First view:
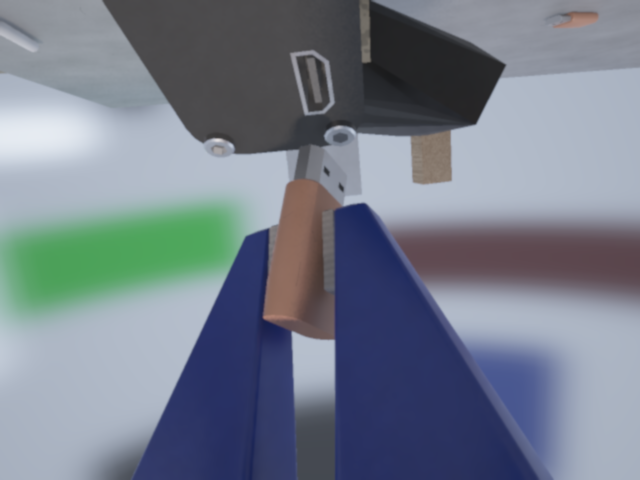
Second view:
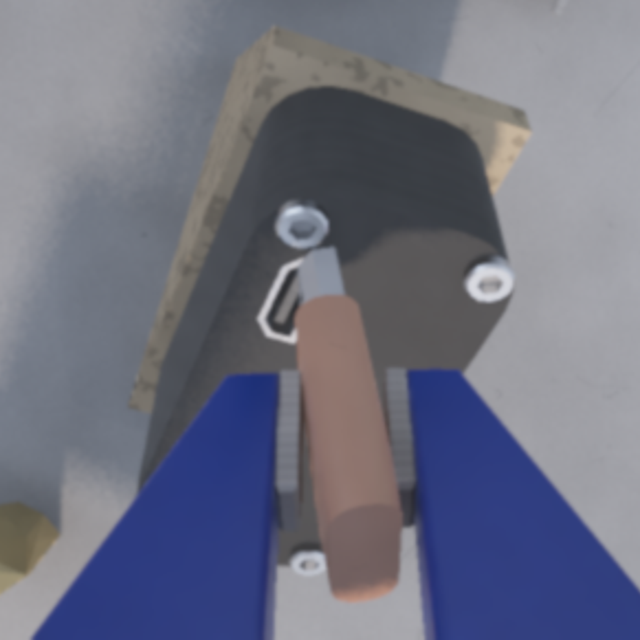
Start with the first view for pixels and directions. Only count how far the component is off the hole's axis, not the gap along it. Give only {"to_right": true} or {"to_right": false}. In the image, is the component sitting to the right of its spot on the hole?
{"to_right": true}

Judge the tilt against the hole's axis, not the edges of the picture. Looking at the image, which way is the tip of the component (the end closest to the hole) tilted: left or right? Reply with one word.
right

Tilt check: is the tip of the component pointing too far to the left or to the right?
right

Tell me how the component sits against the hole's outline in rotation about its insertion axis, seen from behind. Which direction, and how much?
Counterclockwise, 23 degrees

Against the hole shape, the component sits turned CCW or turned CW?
CCW

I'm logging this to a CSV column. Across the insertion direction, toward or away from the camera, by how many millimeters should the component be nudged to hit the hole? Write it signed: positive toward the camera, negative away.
11.7

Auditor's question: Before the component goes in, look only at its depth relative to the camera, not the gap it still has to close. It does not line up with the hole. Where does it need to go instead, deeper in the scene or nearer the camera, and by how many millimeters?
Nearer the camera, 11.7 mm
